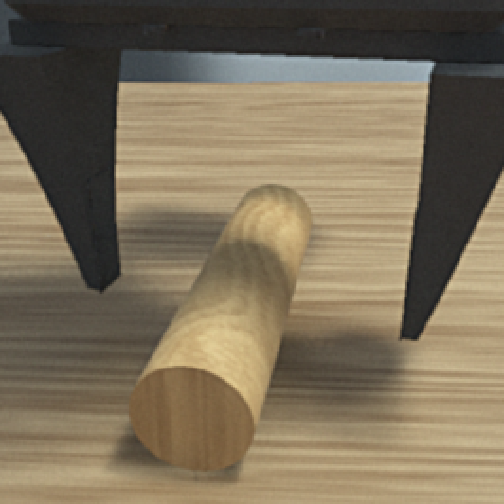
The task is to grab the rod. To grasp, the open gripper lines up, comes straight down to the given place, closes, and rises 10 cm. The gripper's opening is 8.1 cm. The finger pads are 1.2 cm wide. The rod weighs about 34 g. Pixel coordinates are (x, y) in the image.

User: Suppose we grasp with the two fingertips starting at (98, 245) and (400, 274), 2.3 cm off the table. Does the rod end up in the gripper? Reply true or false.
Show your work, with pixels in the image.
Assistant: Way in: clear.
The fingers overlap it by 0.3 cm from their tips.
They meet a corner or a slope.
That's too steep for friction to hold.
Answer: false
